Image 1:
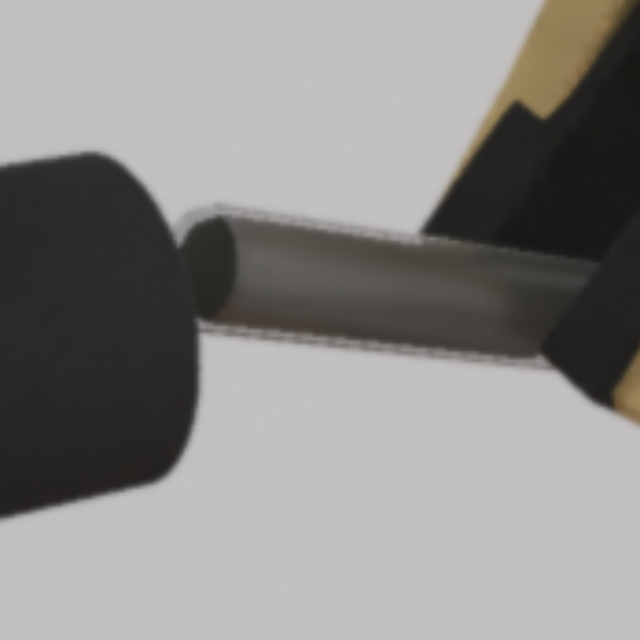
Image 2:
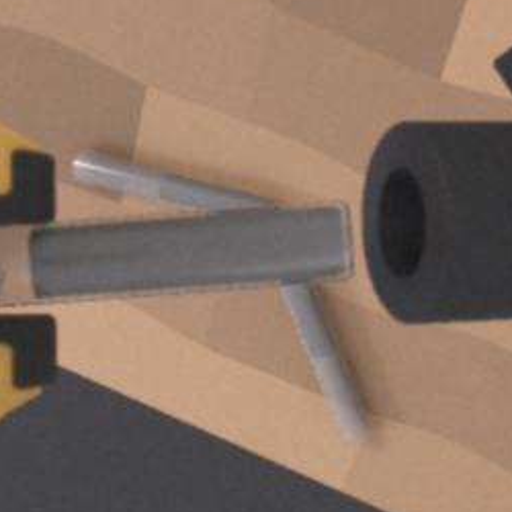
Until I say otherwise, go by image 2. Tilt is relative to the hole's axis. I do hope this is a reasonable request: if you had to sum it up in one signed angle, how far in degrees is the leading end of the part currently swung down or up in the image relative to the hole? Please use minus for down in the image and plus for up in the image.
+3°

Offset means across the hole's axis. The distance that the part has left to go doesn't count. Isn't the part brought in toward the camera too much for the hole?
Yes

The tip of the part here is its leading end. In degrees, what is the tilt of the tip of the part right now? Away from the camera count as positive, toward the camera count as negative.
-19°

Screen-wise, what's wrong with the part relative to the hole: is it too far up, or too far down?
It's too far down on the screen.
